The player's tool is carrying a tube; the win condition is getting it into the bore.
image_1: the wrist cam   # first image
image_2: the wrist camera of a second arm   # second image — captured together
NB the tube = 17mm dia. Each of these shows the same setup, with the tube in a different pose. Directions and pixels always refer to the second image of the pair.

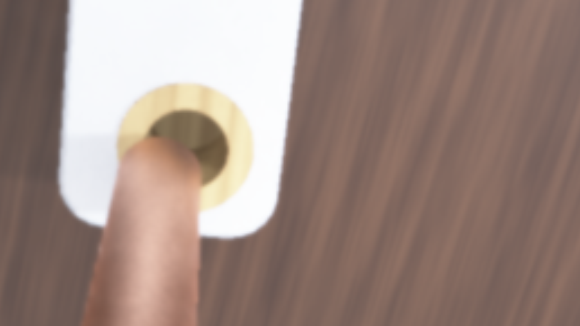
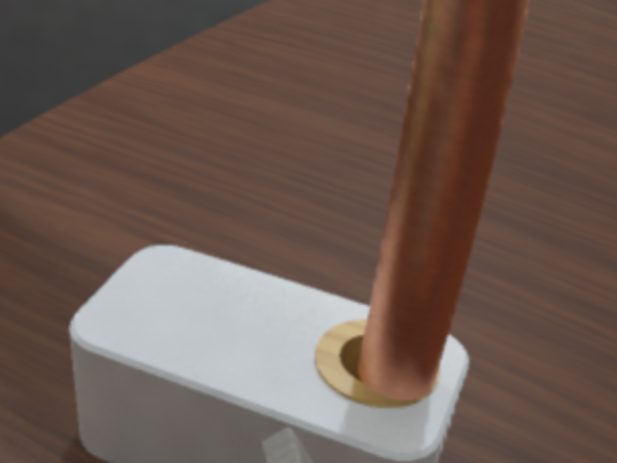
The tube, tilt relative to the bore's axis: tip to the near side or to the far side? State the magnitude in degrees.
0°

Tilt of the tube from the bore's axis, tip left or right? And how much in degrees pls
0°

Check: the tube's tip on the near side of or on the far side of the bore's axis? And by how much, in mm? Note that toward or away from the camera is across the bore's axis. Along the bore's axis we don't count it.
Near side, 5.6 mm
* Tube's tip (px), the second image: (396, 372)
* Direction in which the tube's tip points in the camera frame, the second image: [-0.04, 0.73, 0.68]

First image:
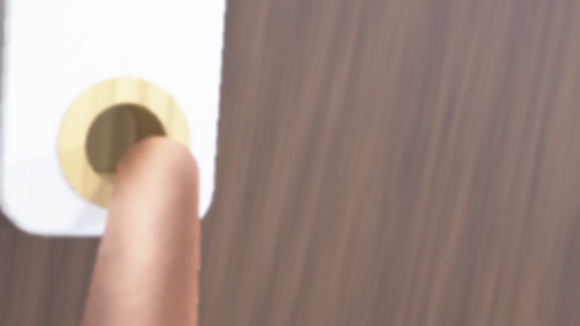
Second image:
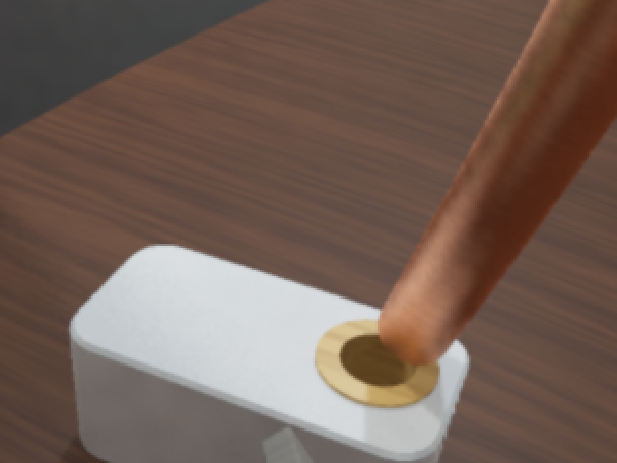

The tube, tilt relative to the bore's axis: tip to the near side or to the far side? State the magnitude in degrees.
Far side, 19°

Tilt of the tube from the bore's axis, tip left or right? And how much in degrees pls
Left, 11°

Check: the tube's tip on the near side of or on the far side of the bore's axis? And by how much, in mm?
Far side, 4.5 mm
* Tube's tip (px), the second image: (414, 330)
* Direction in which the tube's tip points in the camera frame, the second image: [-0.12, 0.43, 0.89]
